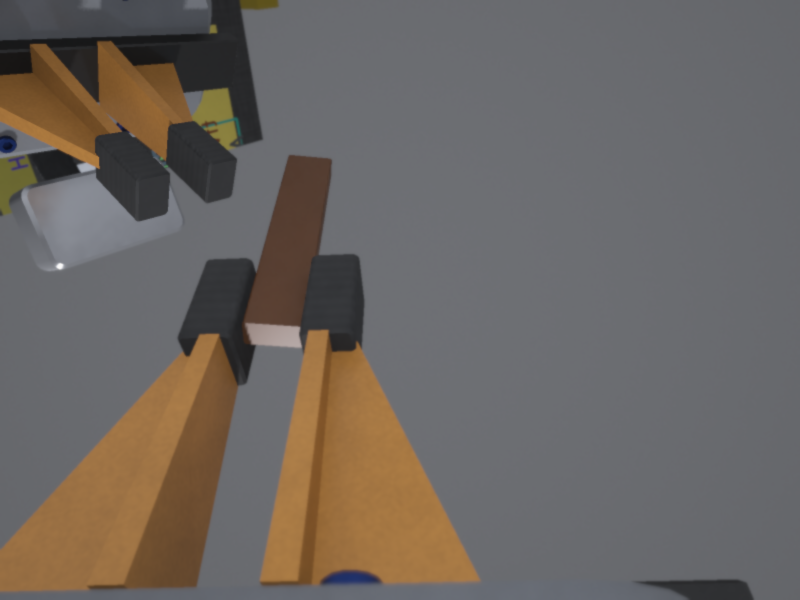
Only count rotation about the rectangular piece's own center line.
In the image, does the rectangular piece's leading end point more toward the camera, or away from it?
away
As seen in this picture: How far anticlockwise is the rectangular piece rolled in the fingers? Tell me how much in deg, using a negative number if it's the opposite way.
-9
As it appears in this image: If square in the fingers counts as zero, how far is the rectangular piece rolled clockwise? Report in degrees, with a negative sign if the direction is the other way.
9
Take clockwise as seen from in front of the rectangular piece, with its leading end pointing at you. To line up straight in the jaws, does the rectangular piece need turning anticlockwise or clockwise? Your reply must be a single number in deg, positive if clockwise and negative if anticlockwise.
9
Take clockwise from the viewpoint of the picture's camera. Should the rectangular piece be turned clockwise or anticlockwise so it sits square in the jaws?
anticlockwise
